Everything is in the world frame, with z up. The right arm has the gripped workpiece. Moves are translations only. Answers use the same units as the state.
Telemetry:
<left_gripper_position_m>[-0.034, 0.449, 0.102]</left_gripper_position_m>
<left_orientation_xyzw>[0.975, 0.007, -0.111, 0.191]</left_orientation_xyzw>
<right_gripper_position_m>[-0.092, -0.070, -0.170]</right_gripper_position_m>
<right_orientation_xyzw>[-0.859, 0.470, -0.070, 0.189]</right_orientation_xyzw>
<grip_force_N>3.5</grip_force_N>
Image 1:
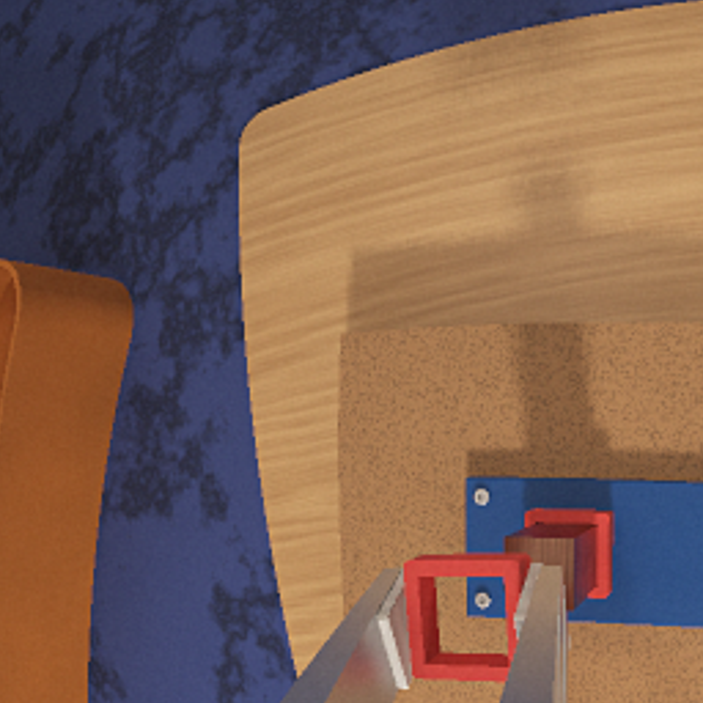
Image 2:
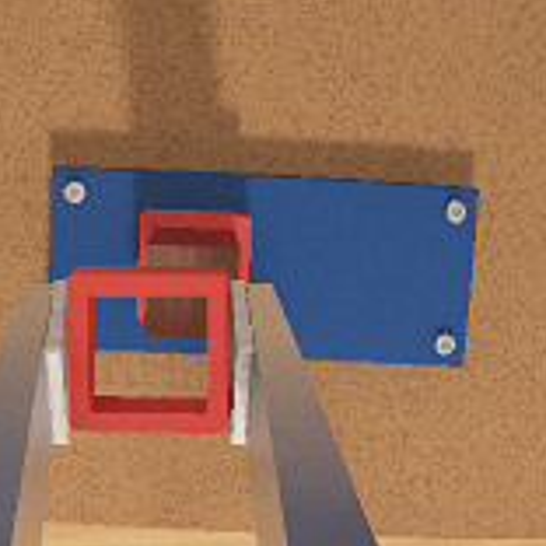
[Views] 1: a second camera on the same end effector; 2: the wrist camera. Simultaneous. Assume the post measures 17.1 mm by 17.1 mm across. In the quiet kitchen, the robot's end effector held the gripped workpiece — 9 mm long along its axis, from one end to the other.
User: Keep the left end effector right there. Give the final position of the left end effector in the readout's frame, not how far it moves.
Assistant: [-0.034, 0.449, 0.102]
